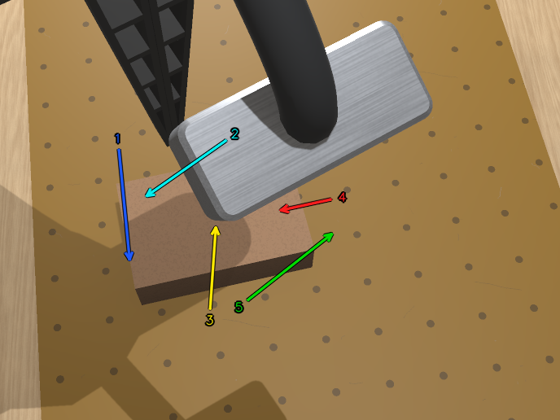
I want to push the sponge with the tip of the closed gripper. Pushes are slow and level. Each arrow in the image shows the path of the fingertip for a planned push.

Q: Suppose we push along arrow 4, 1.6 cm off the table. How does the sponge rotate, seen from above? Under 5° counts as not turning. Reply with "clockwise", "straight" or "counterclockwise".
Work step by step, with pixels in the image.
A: The push goes from [330, 199] to [281, 210].
In the image, it goes mostly left.
The center of mass is at [214, 225].
The push's line passes through the center of mass.
Pushing left, through the center of mass, slides it with almost no turn.
Answer: straight
